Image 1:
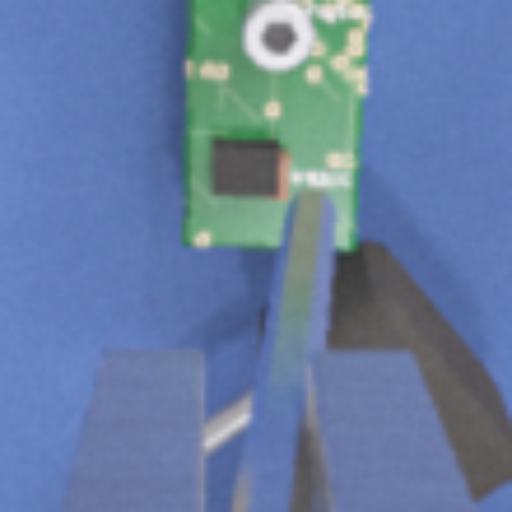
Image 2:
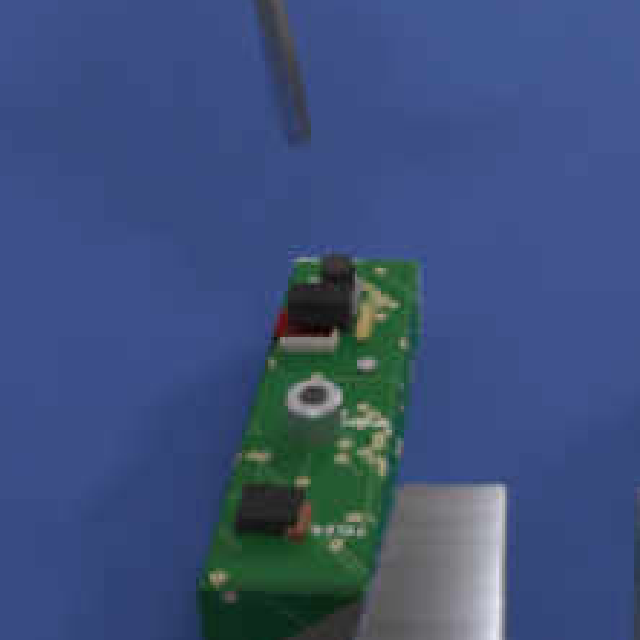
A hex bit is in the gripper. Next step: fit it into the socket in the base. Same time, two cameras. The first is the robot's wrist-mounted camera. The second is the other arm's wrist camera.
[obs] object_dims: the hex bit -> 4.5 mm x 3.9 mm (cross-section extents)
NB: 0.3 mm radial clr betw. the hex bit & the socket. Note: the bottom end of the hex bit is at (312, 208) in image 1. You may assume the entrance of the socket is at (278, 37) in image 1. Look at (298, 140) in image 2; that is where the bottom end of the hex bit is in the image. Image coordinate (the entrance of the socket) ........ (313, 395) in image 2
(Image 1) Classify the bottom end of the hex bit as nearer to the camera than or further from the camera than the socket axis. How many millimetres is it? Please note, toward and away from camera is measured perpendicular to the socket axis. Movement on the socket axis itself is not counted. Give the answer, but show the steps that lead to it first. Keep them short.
Image 1: tip at (312, 208), socket at (278, 37)
Image 2: tip at (298, 140), socket at (313, 395)
Let g be the gap along the axis, d the offset away from image 1's camera, and s the offset to the right in image 1
s ≈ 0.3 mm
In image 1 it looks 15.3 mm out along the axis: 0.3 g + 0.95 d = 15.3
In image 2 it looks 34.7 mm out along the axis: 0.77 g - 0.64 d = 34.7
Solving: g = 46.3 mm, d = 1.5 mm
Answer: 1.5 mm further
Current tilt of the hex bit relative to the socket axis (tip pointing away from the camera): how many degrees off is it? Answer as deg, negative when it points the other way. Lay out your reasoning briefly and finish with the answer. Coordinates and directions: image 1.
Tip at (312, 208)
30 mm back along its center line: (286, 396)
If it were straight, that would be at (347, 403)
The difference has a component of 13.7 px nearer to the camera
At about 13.49 px/mm, that's 13.7 / 13.49 = 1.0 mm
Its tail end leans asin(1.0 / 30) = 2° that way, so its tip points further from the camera
Answer: 2
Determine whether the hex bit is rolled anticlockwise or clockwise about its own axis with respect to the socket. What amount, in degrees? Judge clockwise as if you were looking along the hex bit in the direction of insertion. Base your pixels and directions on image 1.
Unclear from this view: somewhere between 8 deg clockwise and 23 deg anticlockwise. A closer look or another angle would help.
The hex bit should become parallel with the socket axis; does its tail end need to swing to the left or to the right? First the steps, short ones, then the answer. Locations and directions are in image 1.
Tip at (312, 208)
30 mm back along its center line: (286, 396)
If it were straight, that would be at (347, 403)
The difference has a component of 58.5 px to the left
At about 15.15 px/mm, that's 58.5 / 15.15 = 3.9 mm
Its tail end leans asin(3.9 / 30) = 7° that way, so its tip points to the right
Answer: Right
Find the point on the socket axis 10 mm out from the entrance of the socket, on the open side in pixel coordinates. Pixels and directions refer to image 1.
(283, 63)
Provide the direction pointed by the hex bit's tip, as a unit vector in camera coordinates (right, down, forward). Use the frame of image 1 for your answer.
[0.15, -0.23, 0.96]
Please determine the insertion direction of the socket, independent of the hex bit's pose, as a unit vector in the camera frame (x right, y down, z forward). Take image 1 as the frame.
[0.02, -0.24, 0.97]
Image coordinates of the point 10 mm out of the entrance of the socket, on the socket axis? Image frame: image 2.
(309, 343)
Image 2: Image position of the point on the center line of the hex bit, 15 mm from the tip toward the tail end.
(277, 43)
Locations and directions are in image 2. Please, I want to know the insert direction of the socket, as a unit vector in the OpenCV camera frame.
[-0.01, 0.90, 0.44]
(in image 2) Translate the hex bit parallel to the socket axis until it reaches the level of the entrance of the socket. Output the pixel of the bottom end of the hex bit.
(315, 401)
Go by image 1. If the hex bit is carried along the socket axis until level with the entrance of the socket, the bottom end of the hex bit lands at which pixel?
(282, 47)
